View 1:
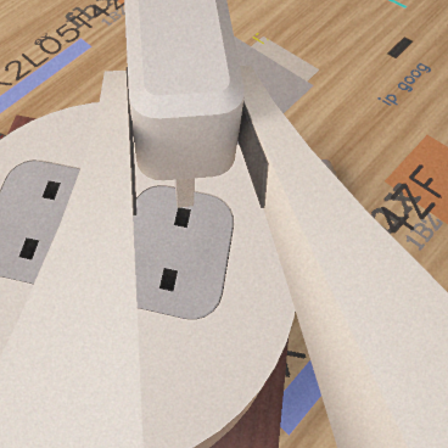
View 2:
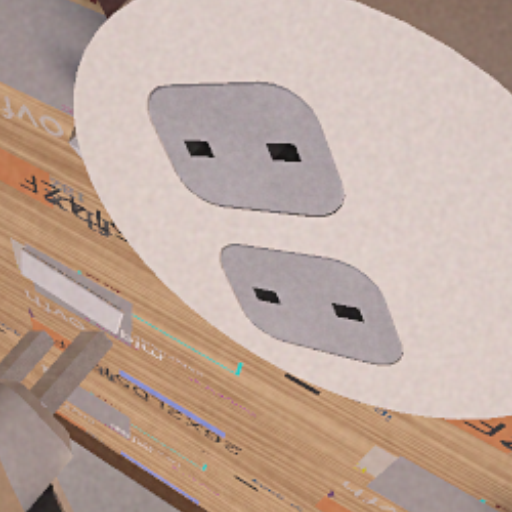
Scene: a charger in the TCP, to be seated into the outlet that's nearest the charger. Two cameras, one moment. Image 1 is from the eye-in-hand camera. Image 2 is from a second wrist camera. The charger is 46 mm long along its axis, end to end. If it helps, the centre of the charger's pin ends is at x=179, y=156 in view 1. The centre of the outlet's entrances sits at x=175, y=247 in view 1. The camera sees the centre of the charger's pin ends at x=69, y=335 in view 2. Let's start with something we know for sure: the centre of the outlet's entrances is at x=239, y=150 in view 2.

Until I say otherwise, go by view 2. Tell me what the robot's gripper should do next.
Turn the charger 17° clockwise, as seen from its rear end. Then guide it straight in.
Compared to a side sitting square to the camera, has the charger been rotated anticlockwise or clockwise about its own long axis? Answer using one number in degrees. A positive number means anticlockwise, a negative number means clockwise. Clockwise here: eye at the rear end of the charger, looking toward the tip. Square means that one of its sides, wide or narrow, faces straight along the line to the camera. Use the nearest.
-22
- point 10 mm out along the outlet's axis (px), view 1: x=176, y=234
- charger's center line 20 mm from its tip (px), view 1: x=180, y=110
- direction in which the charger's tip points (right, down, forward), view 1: [0.02, 0.61, 0.79]
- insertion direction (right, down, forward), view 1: [0.00, 0.61, 0.79]
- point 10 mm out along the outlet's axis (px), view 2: x=211, y=181
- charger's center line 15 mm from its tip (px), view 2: x=21, y=389
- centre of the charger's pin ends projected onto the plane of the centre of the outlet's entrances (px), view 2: x=240, y=150
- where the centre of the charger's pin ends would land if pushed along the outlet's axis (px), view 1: x=175, y=248
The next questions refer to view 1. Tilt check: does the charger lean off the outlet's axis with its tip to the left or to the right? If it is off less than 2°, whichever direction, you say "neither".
neither
